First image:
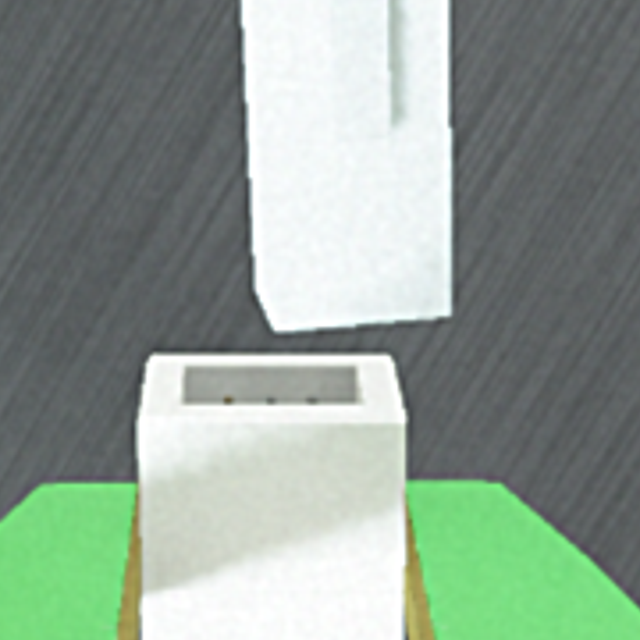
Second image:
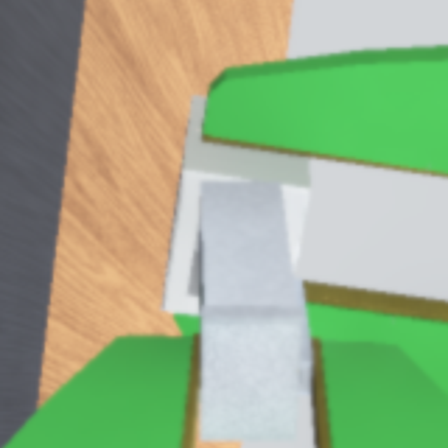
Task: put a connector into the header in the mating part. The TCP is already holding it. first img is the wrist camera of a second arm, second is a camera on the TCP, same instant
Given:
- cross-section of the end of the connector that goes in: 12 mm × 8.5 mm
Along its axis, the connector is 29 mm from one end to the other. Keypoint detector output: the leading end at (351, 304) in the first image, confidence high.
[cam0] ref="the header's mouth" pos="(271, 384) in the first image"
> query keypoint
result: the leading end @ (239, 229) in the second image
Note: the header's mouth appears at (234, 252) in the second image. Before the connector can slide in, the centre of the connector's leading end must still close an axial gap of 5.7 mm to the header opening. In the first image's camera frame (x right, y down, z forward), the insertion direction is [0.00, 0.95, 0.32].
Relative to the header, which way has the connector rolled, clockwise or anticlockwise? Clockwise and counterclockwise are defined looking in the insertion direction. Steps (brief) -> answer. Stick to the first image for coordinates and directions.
Across its leading end, its midline runs from (265, 312) to (436, 297)
Matched to the header, that would run from (264, 308) to (438, 301)
So it's rolled about 7° anticlockwise
Answer: Anticlockwise
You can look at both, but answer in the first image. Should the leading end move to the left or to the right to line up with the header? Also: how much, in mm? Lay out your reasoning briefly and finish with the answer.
Leading end at (351, 304), header at (271, 384)
Gap along the axis ≈ 5.7 mm
Pushed straight in, it lands at (350, 382)
Its miss has a component of 79.2 px to the right
Scale that way ≈ 14.32 px/mm
Offset = 79.2 / 14.32 = 5.5 mm
Answer: 5.5 mm left
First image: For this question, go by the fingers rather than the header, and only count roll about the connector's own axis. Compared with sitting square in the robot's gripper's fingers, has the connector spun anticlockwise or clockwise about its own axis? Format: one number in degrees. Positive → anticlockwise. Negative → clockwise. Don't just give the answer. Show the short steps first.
Across its leading end, its midline runs from (265, 312) to (436, 297)
Square in the fingers, that would run from (265, 312) to (436, 297)
So it's rolled about 0°
Answer: 0
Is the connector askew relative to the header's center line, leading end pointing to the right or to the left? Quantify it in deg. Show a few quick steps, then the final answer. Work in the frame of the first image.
Leading end at (351, 304)
20 mm back along its center line: (343, 15)
If it were straight, that would be at (355, 11)
The difference has a component of 12.4 px to the left
At about 15.28 px/mm, that's 12.4 / 15.28 = 0.8 mm
Its rear end leans asin(0.8 / 20) = 2° that way, so its leading end points to the right
Answer: 2 degrees right
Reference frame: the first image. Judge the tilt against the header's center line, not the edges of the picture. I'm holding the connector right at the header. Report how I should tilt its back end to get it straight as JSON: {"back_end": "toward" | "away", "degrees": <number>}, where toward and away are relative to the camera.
{"back_end": "away", "degrees": 4}
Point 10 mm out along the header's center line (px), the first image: (271, 244)
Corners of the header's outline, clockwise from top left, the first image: (183, 365), (357, 364), (364, 404), (179, 405)
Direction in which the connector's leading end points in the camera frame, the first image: [0.04, 0.93, 0.38]
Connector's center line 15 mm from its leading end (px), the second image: (244, 302)
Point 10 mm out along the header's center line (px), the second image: (232, 294)
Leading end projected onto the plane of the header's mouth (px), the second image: (239, 207)
